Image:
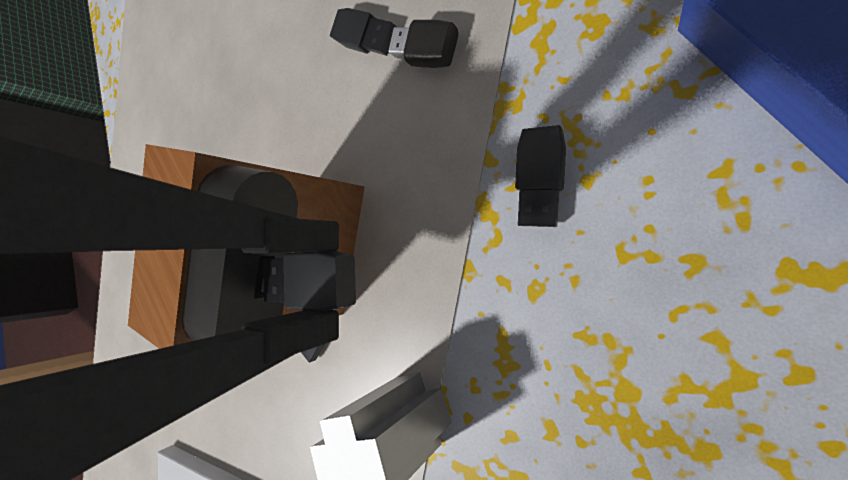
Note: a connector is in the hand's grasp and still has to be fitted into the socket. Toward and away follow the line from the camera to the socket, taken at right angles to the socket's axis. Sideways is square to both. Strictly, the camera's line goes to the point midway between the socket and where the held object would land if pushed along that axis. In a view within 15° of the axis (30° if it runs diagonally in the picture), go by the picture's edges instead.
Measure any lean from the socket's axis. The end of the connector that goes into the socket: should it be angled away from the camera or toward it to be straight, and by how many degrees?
Toward the camera, 11°
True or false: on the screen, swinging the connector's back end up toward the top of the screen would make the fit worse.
True
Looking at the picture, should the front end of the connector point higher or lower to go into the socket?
higher
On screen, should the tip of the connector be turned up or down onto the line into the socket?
up
